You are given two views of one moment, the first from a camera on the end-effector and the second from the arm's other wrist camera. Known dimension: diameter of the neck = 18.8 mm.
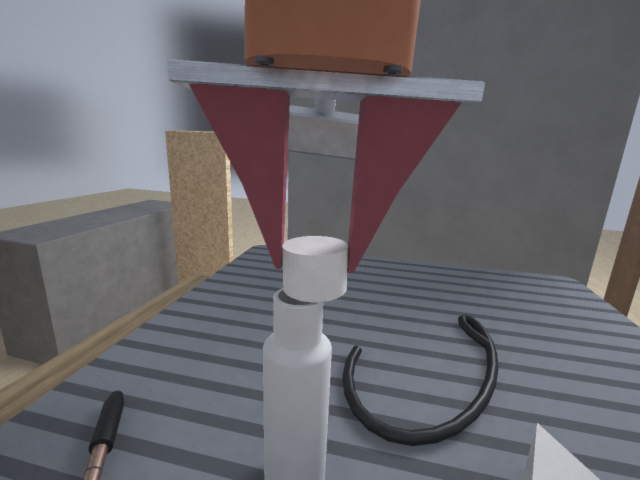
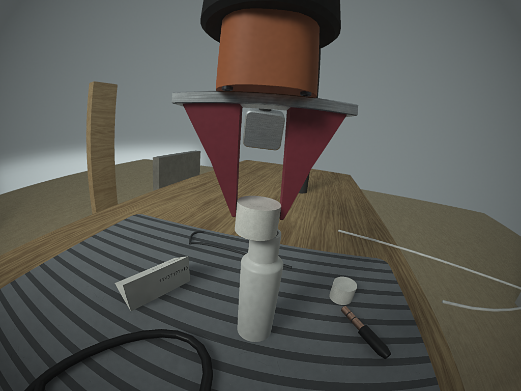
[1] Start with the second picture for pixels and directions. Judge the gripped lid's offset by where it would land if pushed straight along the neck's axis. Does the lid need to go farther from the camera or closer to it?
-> Farther from the camera, by 4.1 mm.
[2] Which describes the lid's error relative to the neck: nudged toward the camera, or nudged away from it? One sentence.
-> It's nudged toward the camera.
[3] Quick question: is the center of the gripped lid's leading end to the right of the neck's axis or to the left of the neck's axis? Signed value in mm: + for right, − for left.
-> -5.9
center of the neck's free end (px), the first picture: [298, 295]
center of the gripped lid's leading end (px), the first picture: [314, 288]
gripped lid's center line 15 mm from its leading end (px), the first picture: [315, 251]
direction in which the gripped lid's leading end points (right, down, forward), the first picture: [-0.01, 0.96, 0.27]
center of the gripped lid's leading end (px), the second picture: [255, 231]
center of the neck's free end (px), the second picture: [265, 231]
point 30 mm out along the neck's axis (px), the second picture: [271, 182]
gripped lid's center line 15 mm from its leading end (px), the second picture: [258, 206]
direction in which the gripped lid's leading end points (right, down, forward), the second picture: [-0.12, 0.95, 0.28]
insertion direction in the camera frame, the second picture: [-0.09, 0.96, 0.28]
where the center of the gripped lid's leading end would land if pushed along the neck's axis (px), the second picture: [255, 233]
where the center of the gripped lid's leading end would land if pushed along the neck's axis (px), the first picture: [314, 291]
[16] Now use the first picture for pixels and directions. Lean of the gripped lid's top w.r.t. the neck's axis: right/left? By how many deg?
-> left, 2°
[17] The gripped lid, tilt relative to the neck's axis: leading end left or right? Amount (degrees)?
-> right, 2°
